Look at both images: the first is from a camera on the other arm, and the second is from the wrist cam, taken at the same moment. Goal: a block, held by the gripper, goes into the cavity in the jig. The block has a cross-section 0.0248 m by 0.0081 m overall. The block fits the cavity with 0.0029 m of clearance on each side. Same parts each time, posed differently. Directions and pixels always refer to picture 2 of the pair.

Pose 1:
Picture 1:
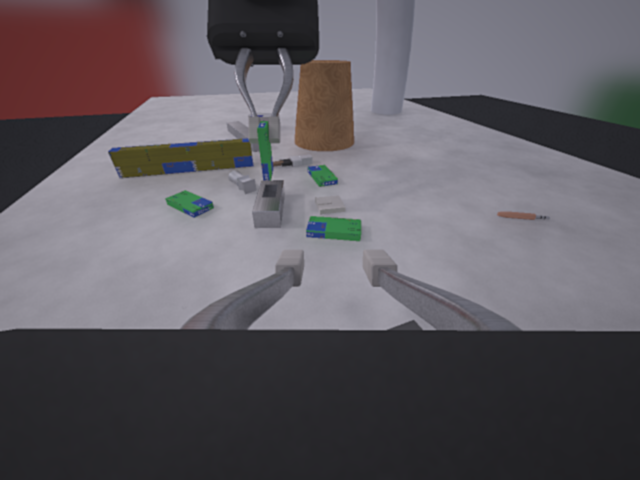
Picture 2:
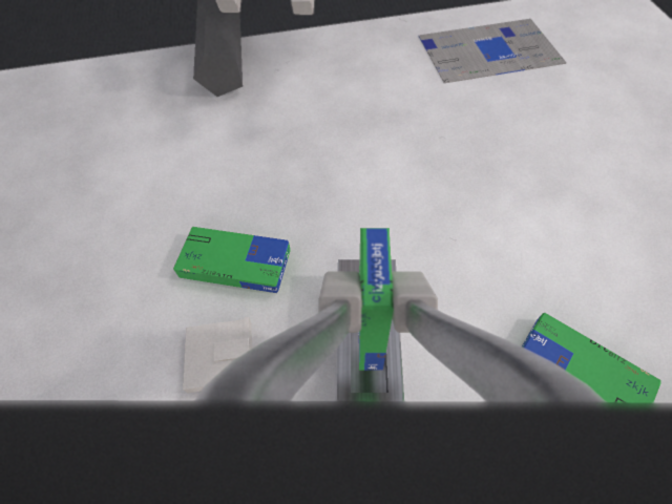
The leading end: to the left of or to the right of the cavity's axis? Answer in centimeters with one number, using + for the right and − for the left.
0.00
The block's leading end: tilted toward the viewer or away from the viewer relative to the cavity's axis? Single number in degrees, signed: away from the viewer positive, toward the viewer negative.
0
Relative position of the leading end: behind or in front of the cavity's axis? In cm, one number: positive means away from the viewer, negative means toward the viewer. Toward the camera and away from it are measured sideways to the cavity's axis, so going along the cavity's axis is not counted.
0.00
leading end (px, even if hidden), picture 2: (370, 336)
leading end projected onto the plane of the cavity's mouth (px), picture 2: (368, 352)

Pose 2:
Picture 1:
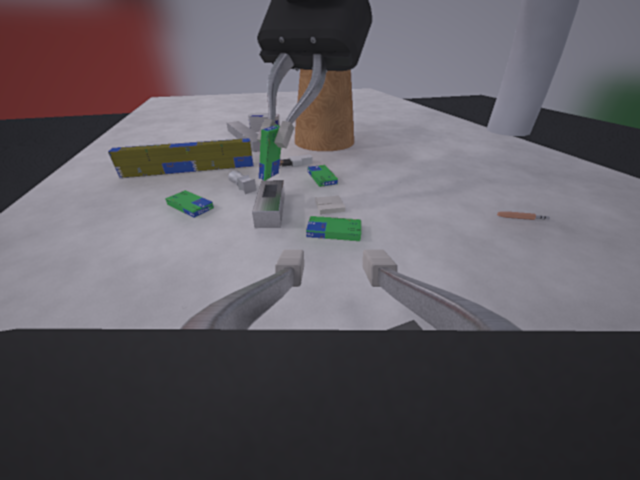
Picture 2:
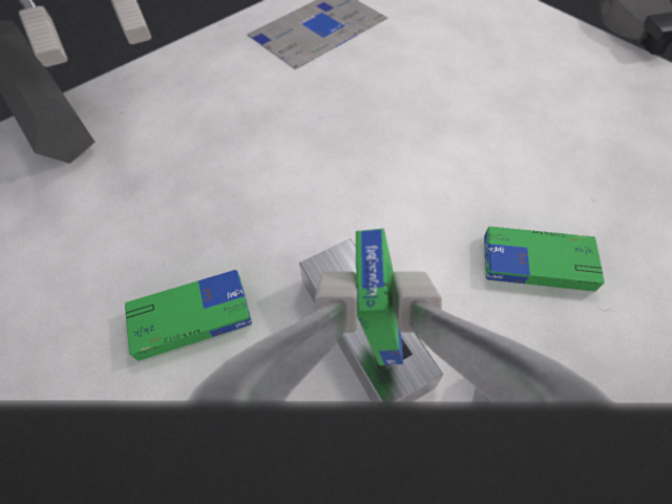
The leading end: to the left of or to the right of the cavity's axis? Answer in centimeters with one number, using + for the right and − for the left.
+0.51
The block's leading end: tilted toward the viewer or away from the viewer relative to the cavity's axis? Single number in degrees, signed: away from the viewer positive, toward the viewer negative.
+5
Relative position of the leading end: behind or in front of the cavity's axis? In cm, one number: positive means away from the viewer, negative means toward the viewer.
-0.49
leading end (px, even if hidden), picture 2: (389, 330)
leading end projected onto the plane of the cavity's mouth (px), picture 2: (387, 343)
